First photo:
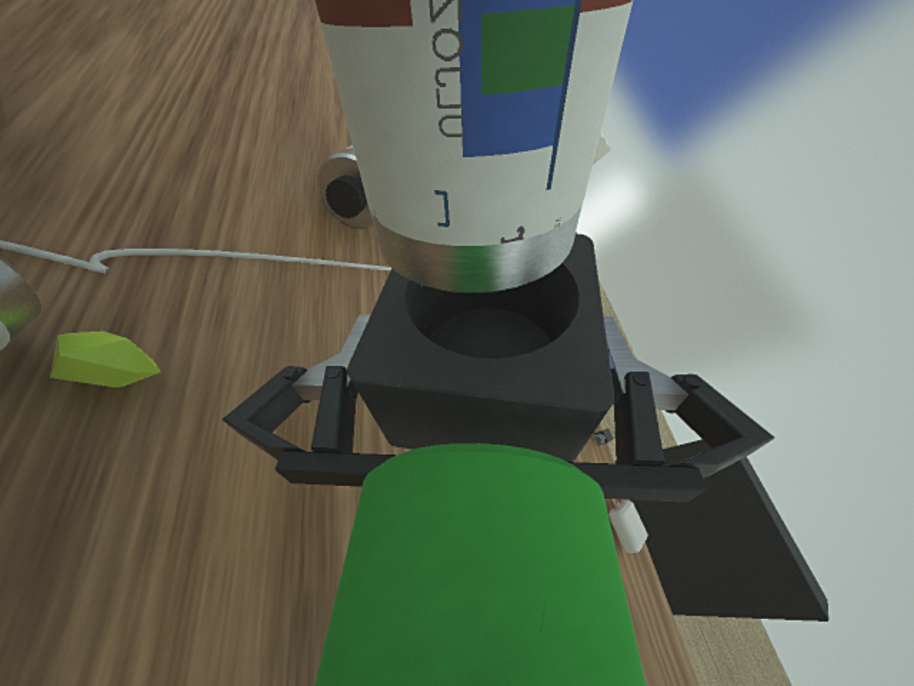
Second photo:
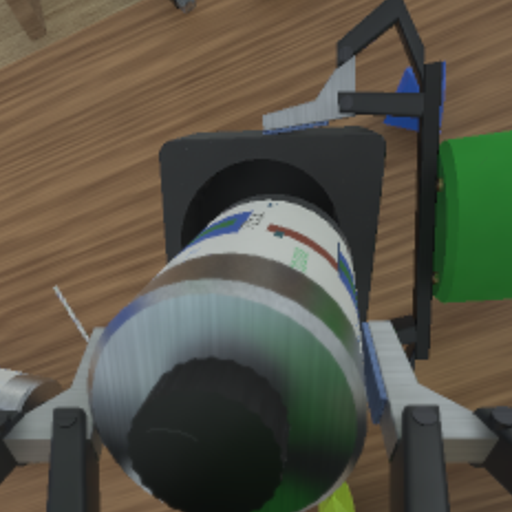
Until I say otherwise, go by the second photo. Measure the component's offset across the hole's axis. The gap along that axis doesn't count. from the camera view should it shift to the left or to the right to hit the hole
to the left
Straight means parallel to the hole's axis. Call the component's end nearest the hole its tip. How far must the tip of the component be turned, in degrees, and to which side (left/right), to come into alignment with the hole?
3 degrees, left
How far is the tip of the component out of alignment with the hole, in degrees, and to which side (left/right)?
3 degrees, right
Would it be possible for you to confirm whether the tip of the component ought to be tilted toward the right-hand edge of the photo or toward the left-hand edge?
It ought to be tilted toward the left-hand edge.
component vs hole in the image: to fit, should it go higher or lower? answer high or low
high
